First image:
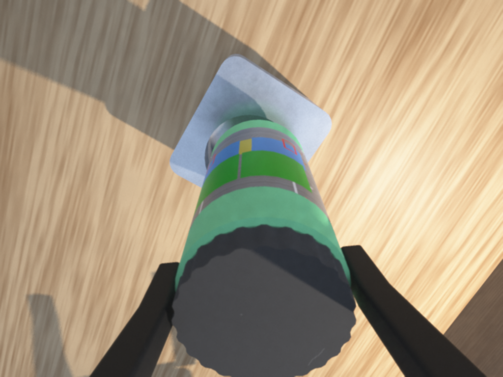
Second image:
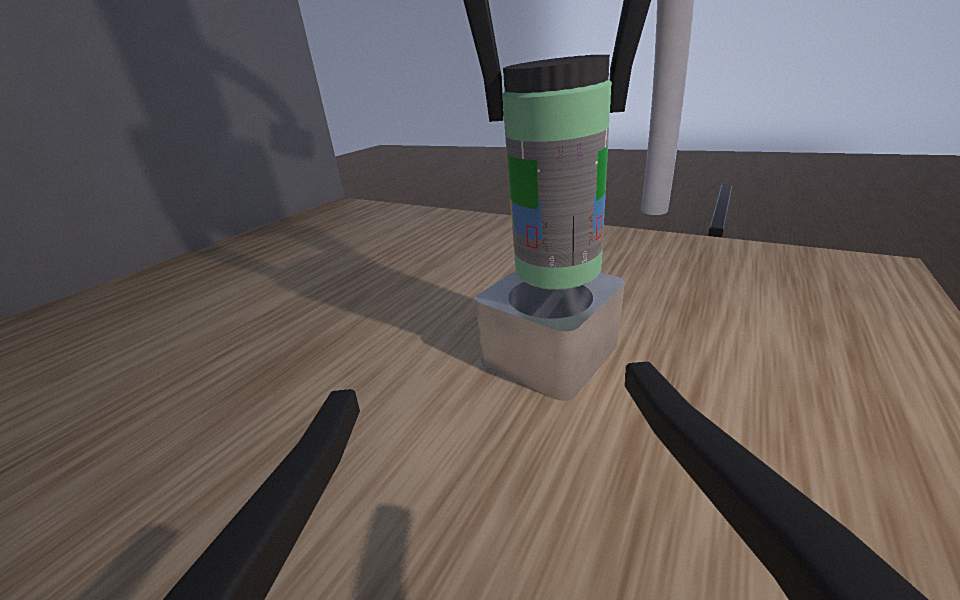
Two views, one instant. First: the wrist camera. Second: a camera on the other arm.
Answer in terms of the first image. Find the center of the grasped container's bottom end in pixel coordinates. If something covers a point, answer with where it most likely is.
(257, 165)
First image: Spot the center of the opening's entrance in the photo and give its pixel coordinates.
(248, 159)
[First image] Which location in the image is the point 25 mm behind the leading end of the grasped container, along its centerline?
(258, 180)
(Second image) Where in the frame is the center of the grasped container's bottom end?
(557, 268)
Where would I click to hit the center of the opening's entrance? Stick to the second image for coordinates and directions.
(550, 296)
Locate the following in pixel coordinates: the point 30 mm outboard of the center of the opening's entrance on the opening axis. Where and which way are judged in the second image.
(550, 261)
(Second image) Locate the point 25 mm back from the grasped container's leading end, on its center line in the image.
(557, 238)
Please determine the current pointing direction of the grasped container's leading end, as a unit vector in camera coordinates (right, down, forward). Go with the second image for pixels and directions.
[0.11, 0.84, 0.54]
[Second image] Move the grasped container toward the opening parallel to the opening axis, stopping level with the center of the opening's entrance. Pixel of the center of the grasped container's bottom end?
(557, 294)
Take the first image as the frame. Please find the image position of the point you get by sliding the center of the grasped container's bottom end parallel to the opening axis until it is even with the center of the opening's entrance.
(256, 155)
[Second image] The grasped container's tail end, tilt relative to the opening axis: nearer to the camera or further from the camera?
Nearer
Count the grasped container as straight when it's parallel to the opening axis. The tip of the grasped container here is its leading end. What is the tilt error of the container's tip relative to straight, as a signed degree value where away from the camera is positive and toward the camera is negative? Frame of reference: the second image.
+4°
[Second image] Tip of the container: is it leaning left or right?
Right.
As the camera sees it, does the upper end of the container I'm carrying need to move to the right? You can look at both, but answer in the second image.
Yes
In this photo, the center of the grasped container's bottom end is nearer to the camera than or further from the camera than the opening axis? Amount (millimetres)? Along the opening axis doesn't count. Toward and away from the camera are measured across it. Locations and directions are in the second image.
2.8 mm further
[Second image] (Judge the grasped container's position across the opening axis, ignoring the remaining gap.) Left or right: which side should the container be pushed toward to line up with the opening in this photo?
left
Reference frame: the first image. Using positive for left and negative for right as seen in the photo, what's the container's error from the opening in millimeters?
-5.8 mm
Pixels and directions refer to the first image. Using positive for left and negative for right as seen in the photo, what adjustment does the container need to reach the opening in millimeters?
+5.8 mm
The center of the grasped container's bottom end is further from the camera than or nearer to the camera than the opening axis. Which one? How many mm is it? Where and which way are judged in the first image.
2.1 mm nearer
